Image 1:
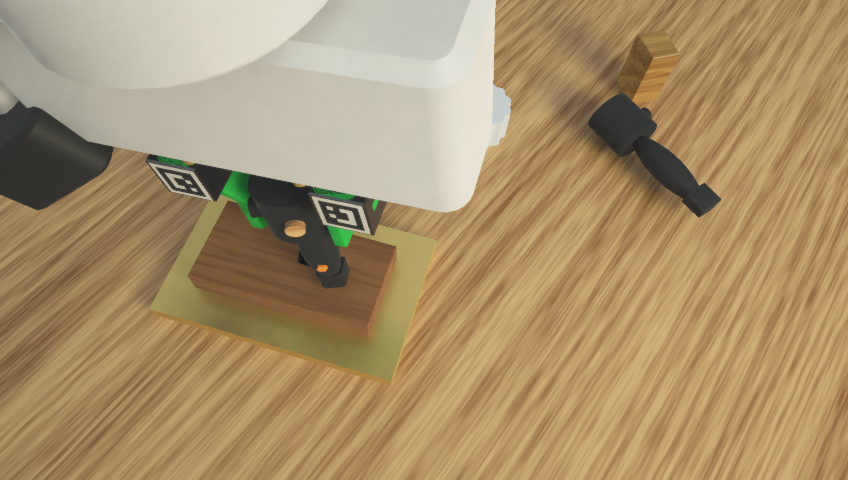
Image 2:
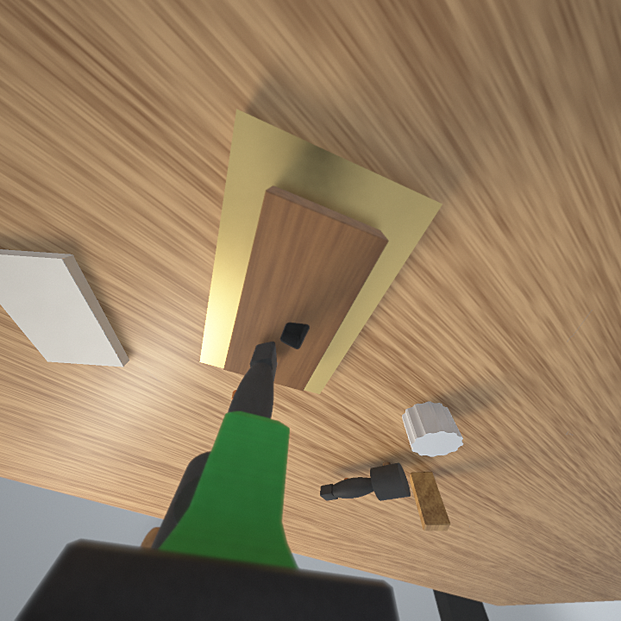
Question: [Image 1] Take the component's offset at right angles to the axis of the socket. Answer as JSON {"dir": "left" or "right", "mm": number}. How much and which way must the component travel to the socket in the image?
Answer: {"dir": "left", "mm": 6}
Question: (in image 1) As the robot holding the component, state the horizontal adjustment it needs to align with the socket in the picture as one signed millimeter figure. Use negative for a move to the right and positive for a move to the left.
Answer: +6 mm
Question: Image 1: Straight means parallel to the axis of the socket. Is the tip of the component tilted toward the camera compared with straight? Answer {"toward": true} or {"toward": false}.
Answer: {"toward": true}
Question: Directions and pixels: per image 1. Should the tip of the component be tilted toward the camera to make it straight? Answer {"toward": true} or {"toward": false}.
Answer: {"toward": false}
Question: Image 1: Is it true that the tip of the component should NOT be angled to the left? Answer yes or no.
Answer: no
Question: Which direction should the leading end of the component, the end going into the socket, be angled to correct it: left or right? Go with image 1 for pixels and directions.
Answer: left
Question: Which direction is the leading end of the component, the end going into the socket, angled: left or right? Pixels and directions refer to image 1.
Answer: right
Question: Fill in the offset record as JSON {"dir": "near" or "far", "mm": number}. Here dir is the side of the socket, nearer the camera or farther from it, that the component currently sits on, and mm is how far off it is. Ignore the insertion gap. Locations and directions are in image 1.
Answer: {"dir": "near", "mm": 14}
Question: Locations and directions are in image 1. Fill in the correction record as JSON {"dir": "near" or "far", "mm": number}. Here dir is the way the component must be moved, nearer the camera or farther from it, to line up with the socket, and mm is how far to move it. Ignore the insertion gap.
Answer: {"dir": "far", "mm": 14}
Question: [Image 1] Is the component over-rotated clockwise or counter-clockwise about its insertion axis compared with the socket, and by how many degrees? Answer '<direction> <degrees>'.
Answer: counter-clockwise 20.8
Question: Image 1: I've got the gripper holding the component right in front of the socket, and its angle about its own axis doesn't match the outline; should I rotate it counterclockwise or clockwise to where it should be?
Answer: Rotate it 20.8° clockwise.
